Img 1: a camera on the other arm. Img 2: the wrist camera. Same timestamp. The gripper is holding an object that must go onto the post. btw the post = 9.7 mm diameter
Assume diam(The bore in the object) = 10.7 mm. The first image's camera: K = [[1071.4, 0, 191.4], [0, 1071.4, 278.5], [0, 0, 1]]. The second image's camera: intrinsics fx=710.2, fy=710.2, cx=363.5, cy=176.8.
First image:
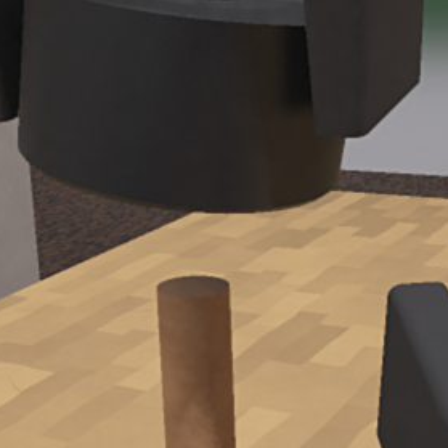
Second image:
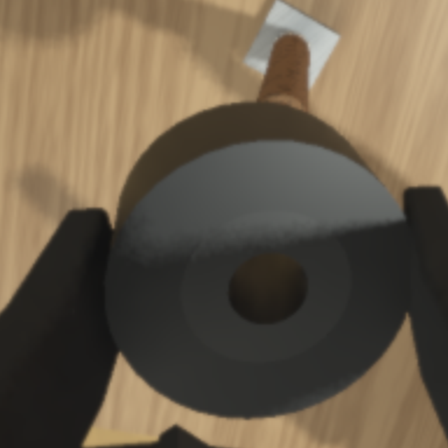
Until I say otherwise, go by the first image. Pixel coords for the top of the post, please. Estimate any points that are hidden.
(192, 286)

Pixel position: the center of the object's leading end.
(178, 161)

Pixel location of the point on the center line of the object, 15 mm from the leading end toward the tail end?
(191, 44)

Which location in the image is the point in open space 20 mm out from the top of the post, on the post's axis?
(185, 134)

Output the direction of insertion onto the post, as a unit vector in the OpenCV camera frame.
[0.05, 0.96, 0.29]

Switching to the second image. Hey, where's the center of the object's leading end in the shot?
(251, 225)

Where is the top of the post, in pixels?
(269, 193)

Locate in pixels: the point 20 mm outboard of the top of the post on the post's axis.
(262, 240)

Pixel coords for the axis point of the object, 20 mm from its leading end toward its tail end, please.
(267, 284)

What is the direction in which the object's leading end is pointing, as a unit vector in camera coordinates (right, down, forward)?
[-0.25, -0.33, 0.91]

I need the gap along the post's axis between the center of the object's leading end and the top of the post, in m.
0.0164 m

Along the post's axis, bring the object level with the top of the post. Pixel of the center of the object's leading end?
(258, 189)

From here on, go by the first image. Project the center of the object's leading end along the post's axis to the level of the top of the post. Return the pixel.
(184, 282)

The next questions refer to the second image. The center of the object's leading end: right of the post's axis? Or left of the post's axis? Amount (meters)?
Left, 0.0021 m

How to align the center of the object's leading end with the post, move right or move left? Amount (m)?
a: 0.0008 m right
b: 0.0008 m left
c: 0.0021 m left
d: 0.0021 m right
d

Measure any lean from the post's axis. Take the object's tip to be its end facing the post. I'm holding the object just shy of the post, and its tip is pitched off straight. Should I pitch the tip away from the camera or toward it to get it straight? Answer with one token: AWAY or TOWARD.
TOWARD

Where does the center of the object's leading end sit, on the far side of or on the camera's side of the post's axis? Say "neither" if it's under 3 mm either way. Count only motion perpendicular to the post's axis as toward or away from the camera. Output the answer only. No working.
neither

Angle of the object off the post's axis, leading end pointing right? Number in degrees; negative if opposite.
-10

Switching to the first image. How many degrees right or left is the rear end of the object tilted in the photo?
9° right.
